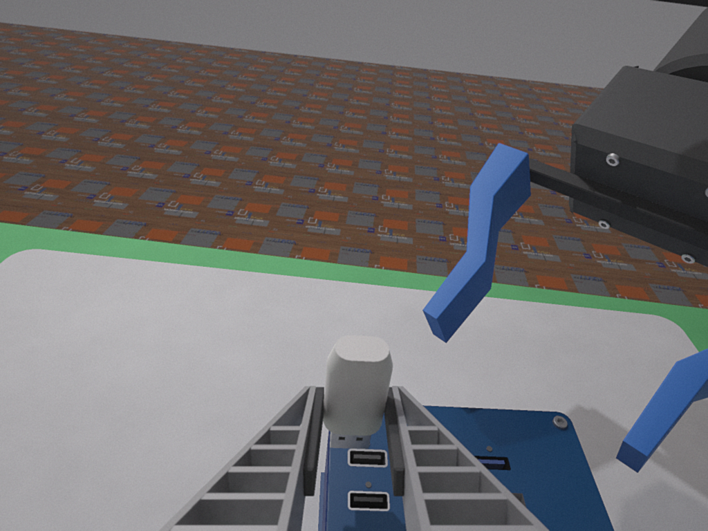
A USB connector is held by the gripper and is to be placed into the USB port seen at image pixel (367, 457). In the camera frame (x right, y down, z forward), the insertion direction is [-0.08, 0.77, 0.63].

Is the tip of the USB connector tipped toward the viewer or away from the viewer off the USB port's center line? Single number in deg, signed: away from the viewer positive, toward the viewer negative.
0

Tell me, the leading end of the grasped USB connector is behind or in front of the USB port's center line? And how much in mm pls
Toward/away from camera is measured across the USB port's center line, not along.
In front, 10 mm

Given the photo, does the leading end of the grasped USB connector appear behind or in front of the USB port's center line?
In front

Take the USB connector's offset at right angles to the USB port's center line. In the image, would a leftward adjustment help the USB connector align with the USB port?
No

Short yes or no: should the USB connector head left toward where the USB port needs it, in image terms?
No

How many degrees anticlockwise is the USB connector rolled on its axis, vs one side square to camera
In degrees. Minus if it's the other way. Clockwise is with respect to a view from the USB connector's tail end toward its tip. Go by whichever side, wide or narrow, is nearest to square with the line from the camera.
7

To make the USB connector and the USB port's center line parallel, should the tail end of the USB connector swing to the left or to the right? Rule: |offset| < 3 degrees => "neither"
neither

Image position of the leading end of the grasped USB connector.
(349, 442)

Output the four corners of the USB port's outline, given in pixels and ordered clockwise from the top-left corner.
(349, 450), (384, 451), (385, 465), (349, 464)

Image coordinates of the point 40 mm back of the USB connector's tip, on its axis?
(360, 358)

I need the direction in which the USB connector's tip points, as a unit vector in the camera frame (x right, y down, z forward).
[-0.08, 0.77, 0.64]

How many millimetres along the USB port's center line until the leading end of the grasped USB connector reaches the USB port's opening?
24 mm

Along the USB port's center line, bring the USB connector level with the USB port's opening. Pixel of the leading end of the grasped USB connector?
(343, 480)
